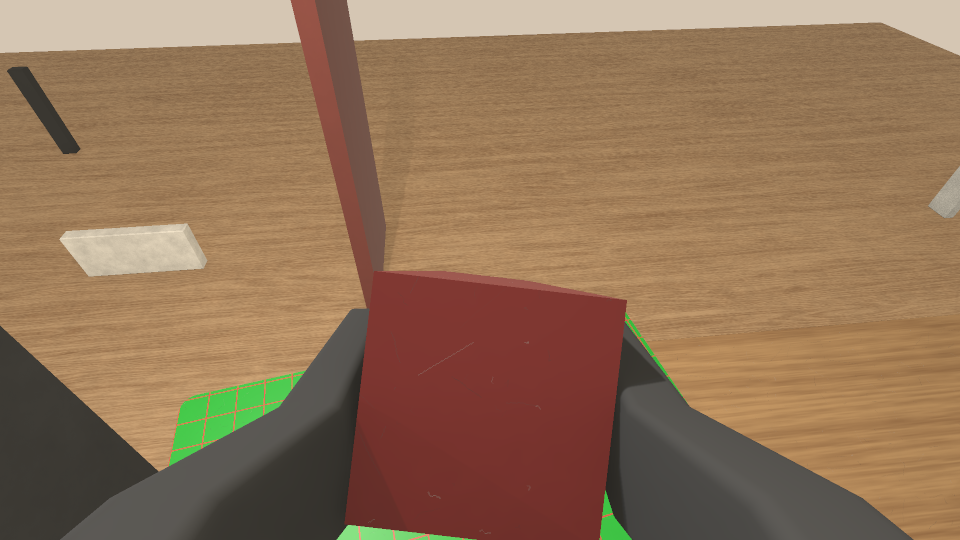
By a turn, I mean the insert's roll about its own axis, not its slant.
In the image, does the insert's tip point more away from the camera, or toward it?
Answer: away
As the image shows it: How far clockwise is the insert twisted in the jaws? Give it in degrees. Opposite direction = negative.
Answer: +7
